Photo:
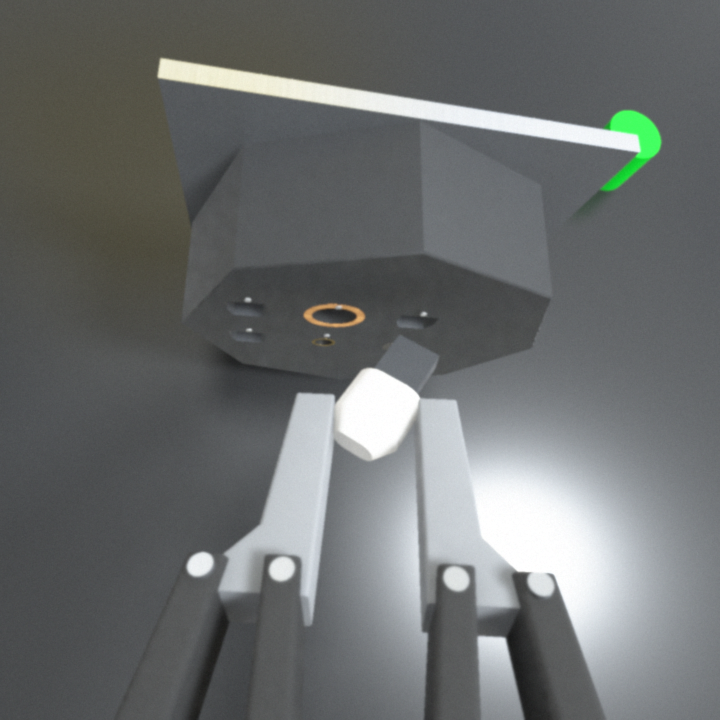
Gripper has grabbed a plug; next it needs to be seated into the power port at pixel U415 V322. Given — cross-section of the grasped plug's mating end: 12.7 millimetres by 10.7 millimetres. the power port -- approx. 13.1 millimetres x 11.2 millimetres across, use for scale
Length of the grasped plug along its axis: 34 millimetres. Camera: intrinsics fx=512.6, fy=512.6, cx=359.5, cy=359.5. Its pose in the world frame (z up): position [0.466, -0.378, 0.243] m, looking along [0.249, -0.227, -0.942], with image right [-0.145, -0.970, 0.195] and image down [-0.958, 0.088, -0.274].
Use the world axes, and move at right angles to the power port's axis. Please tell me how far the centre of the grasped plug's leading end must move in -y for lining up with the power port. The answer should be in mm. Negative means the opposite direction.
+7.3
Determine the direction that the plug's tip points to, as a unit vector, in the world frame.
[0.70, -0.69, -0.18]
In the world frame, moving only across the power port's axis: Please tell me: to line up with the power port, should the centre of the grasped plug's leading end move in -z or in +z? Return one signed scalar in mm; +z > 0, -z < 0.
-23.3
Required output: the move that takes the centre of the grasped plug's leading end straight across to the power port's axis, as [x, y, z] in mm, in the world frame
[-1.2, -7.3, -23.3]
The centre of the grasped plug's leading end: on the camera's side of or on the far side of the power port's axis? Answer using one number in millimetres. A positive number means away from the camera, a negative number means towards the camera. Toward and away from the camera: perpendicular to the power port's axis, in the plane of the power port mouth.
-24.5
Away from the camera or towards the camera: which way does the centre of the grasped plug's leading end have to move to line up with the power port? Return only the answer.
Away
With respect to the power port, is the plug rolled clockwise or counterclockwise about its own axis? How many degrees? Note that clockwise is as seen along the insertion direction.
Counterclockwise, 13 deg
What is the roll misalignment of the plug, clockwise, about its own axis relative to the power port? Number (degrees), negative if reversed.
-13
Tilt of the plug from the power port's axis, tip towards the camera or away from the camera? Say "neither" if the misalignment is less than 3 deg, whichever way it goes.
Away
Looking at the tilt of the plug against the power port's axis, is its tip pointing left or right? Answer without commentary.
Right
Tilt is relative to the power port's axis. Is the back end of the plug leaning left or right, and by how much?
Left, 29°
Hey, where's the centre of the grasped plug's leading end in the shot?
(416, 355)
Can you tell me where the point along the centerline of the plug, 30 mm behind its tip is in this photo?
(360, 434)
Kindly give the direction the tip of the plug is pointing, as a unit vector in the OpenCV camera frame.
[0.53, -0.68, 0.50]
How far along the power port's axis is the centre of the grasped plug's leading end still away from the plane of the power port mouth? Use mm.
19.1 mm
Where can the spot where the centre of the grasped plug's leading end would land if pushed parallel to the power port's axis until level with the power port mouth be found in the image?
(415, 293)
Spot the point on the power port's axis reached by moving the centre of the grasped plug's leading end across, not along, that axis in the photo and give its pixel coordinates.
(417, 376)
